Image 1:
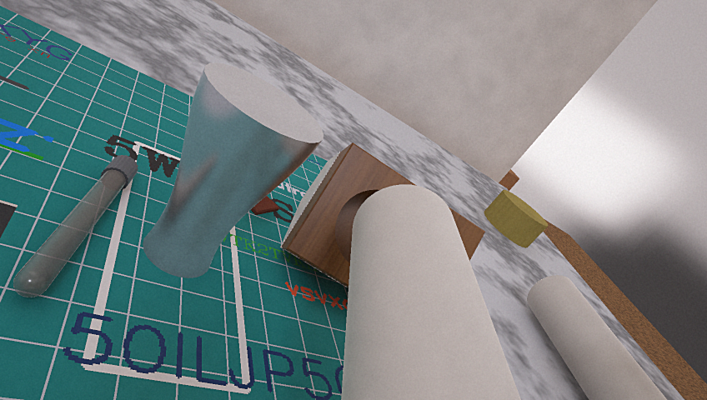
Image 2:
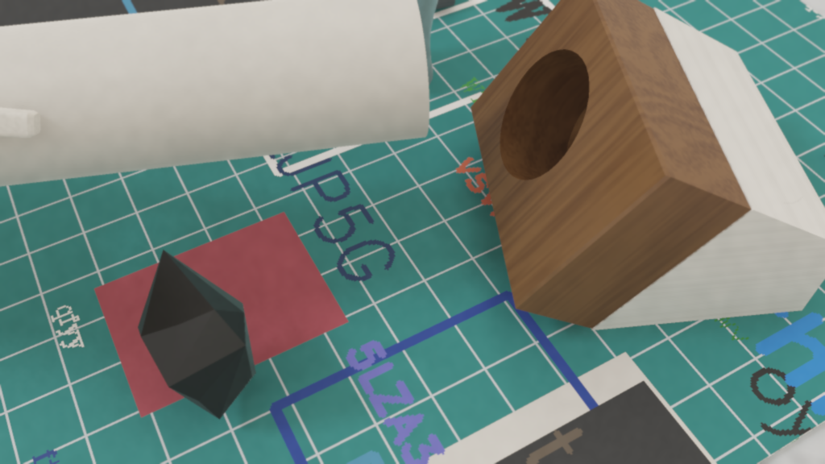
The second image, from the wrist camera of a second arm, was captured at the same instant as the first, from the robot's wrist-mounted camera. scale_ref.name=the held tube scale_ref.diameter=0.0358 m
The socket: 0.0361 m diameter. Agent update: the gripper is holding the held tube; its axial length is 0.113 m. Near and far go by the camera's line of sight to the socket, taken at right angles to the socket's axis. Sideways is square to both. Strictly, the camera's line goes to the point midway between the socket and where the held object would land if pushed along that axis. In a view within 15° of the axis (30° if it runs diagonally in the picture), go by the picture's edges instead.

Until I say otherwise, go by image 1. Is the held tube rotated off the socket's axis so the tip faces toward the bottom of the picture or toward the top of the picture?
Up

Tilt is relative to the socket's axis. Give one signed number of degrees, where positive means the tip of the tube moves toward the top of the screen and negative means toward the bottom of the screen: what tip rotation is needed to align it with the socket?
-28.2

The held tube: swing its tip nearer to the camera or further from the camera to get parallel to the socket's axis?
Nearer

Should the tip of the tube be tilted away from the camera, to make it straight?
No

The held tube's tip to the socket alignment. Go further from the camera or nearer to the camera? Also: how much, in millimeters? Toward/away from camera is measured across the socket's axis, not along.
Further, 1.1 mm
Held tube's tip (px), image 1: (403, 231)
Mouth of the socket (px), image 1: (375, 231)
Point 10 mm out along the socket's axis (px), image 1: (382, 231)
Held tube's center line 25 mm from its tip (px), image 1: (408, 270)
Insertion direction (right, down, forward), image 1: [-0.23, 0.06, 0.97]
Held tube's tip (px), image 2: (416, 63)
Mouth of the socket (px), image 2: (541, 114)
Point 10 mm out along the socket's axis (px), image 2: (511, 102)
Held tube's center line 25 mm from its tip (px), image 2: (314, 74)
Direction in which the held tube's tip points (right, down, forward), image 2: [0.99, -0.13, 0.09]
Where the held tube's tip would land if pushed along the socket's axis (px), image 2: (539, 113)
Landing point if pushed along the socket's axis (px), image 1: (373, 231)

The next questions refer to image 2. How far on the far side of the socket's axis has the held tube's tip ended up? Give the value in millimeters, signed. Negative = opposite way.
1.1

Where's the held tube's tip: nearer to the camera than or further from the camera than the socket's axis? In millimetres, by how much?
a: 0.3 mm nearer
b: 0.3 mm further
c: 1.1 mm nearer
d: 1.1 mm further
d

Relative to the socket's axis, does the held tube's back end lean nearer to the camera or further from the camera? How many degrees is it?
Further, 16.1 degrees

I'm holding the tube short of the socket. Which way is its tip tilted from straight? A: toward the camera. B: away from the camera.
A
